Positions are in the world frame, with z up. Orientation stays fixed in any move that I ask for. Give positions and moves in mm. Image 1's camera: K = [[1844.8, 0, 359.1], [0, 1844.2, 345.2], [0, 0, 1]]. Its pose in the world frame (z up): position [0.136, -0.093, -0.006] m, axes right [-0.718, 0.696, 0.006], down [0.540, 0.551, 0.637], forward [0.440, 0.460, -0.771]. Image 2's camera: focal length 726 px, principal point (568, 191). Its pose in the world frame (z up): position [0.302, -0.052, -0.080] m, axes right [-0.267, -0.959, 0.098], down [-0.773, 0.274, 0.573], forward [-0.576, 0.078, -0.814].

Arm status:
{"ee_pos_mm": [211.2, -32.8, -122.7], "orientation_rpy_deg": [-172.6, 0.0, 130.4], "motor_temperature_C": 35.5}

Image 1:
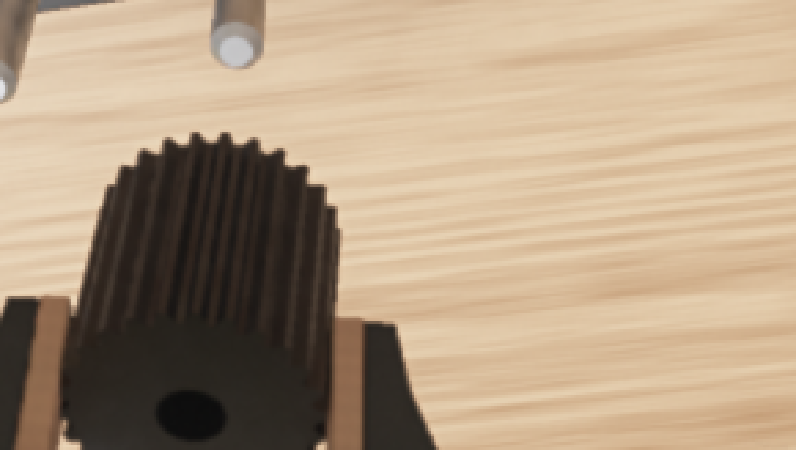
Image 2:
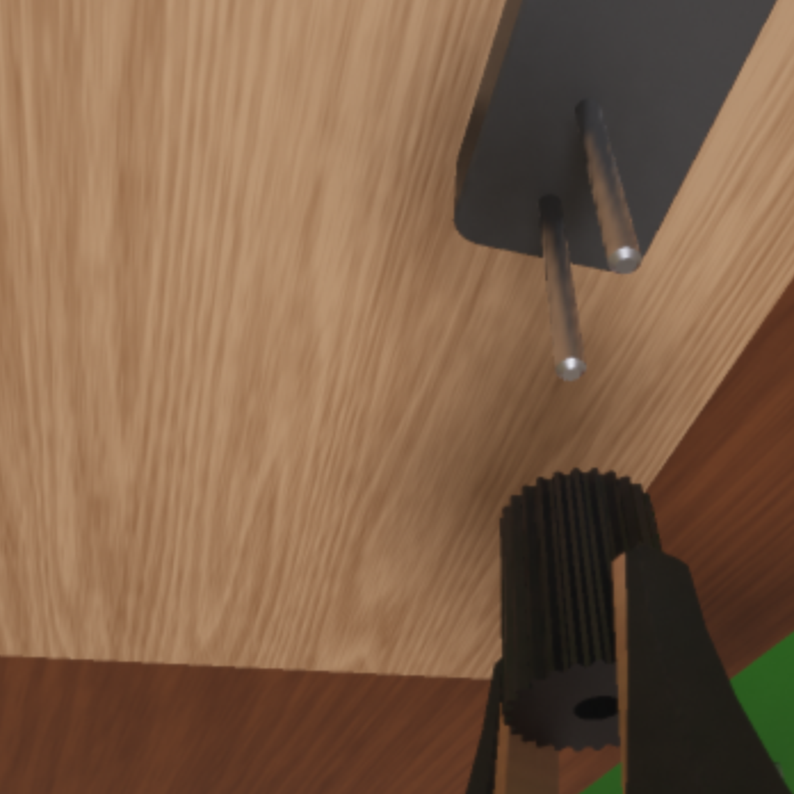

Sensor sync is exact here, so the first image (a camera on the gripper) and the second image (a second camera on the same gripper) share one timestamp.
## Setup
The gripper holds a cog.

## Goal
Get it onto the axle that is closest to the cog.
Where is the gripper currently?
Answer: [211.2, -32.8, -122.7]
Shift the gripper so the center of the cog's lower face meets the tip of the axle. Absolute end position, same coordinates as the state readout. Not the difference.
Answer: [209.4, -34.3, -149.0]
